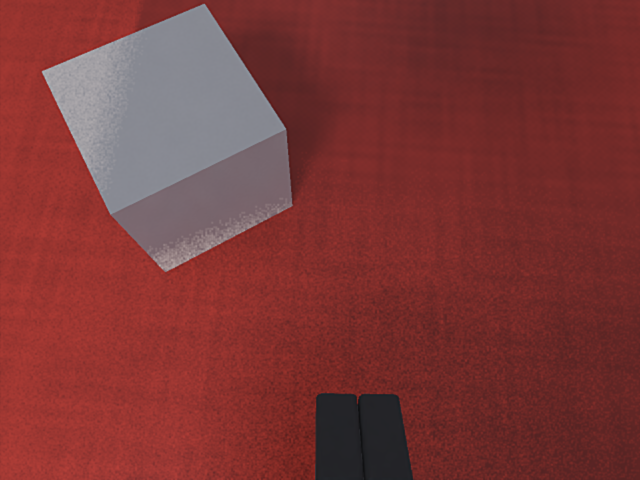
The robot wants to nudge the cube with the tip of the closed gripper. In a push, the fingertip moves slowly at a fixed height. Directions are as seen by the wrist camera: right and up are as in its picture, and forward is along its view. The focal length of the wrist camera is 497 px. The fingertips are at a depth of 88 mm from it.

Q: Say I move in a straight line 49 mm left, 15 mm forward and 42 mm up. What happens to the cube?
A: It slides, and turns clockwise by about 25° (seen from above).

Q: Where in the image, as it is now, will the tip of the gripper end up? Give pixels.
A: (111, 178)
